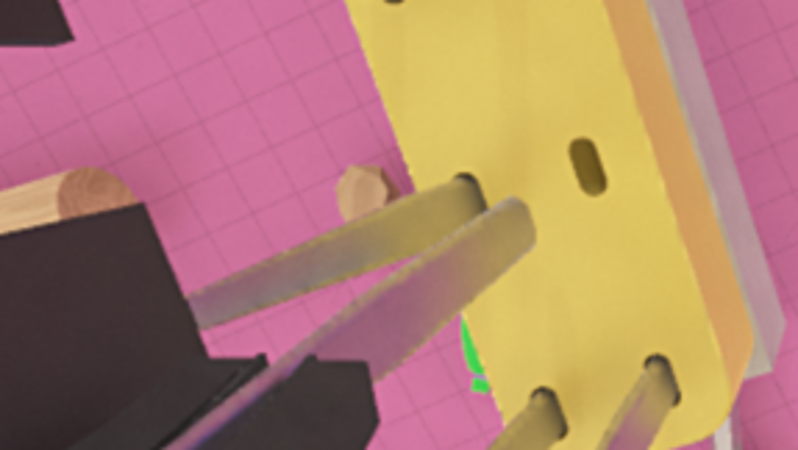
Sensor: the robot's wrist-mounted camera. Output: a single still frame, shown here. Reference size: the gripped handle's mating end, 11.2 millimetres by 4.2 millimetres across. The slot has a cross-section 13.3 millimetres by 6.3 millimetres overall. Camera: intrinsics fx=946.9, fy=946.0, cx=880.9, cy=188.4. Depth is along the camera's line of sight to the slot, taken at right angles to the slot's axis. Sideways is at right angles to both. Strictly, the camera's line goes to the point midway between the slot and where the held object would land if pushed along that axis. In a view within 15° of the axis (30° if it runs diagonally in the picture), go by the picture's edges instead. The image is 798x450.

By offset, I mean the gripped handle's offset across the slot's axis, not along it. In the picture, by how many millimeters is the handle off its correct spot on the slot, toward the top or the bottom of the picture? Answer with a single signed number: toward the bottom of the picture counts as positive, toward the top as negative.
+3.9 mm

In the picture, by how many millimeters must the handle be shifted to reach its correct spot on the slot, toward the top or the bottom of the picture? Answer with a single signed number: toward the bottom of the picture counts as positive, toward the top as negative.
-3.9 mm

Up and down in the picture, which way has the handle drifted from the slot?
Down

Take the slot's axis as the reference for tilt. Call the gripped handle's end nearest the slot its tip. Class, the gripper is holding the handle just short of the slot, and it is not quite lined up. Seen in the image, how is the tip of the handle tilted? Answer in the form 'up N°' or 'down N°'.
up 4°

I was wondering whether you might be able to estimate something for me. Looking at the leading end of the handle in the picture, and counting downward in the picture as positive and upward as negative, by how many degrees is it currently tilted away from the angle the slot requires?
-4°

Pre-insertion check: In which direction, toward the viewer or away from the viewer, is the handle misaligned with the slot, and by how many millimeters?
Away from the viewer, 9.8 mm

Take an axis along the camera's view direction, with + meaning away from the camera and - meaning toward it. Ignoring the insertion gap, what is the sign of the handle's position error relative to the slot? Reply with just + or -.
+

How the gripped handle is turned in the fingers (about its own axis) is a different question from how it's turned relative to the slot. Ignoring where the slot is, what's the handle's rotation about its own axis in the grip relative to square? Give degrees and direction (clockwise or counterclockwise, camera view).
17° counterclockwise
